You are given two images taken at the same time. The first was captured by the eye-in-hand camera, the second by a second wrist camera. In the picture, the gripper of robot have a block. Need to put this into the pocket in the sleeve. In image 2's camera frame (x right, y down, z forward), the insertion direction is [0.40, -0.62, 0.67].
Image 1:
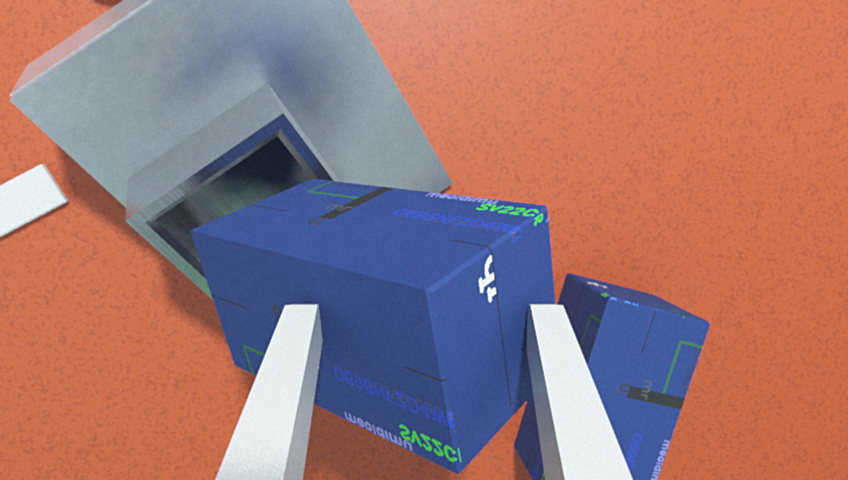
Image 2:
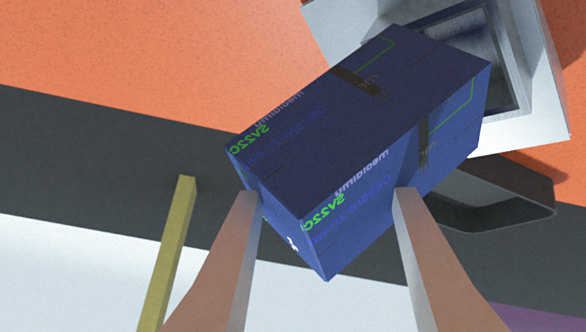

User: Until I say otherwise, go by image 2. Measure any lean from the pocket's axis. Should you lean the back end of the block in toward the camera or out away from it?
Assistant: toward
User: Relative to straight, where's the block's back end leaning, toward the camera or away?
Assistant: It's leaning away from the camera.
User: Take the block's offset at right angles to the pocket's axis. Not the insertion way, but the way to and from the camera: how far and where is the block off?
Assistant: 4.6 mm too close to the camera
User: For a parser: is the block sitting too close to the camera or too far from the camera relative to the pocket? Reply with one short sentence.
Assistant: It is too close to the camera.
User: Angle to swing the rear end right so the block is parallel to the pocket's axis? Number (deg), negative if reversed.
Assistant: 27.1
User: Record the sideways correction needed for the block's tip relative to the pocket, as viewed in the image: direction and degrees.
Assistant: Left, 27.1°
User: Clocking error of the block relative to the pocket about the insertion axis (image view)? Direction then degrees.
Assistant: CW 26.4 deg
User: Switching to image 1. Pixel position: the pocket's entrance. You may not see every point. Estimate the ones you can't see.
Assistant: (262,230)
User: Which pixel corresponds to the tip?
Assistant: (273,268)
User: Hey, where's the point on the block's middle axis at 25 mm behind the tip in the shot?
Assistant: (328,283)
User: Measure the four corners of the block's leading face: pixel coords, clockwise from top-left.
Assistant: (191,231), (309,181), (337,297), (234,360)
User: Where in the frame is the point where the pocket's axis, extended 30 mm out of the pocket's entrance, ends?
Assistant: (278,283)
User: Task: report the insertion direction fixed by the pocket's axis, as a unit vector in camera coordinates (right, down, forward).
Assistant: [-0.36, -0.50, 0.79]
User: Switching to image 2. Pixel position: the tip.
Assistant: (438,85)
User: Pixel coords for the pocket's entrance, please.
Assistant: (443,77)
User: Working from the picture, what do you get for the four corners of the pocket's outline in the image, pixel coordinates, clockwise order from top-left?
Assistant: (376,49), (481,9), (513,106), (413,129)
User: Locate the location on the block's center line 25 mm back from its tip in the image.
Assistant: (393,121)
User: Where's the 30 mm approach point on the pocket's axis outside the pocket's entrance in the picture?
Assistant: (430,115)
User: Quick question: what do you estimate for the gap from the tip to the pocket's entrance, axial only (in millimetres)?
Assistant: 15.4
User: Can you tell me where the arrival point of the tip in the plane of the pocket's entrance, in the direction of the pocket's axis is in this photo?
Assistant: (444,67)
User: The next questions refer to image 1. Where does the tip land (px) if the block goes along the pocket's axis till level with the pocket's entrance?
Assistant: (265,242)
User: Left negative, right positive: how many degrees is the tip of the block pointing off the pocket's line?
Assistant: -30.4°
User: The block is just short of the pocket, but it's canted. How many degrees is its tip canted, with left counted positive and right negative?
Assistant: +30.4°
